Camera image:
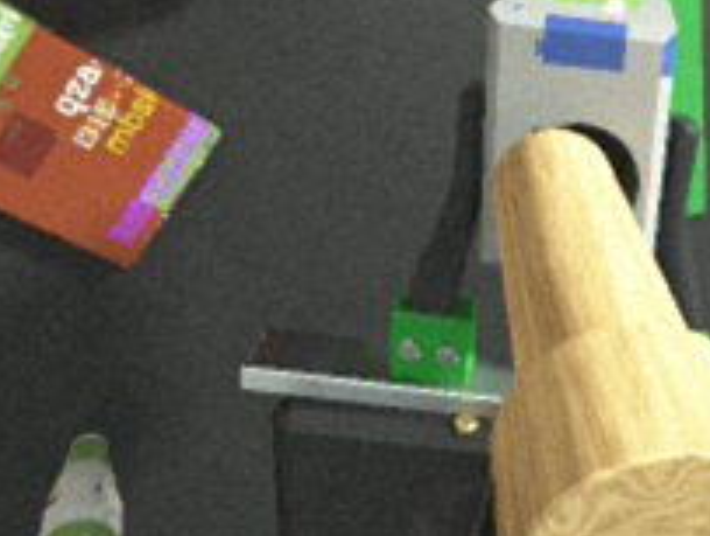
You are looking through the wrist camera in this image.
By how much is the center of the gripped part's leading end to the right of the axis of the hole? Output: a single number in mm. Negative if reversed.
-4.8
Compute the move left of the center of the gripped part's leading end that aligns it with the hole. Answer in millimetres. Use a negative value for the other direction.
-4.8
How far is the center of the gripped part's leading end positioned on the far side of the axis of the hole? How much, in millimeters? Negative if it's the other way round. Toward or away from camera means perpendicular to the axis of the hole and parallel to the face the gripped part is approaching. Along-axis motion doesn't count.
1.6
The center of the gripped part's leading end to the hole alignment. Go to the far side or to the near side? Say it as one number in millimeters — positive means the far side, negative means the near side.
-1.6
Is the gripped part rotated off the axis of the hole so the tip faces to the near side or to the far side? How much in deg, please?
1° to the near side
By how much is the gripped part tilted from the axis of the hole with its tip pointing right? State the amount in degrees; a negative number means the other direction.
-11
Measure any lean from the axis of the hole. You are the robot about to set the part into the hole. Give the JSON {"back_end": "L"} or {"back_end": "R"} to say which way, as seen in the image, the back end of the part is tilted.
{"back_end": "R"}
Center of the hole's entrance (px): [581, 182]
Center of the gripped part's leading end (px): [553, 188]
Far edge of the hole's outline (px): [567, 236]
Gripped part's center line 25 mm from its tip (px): [568, 240]
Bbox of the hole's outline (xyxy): [521, 123, 640, 238]
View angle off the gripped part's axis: 20°
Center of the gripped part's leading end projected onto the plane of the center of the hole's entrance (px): [554, 183]
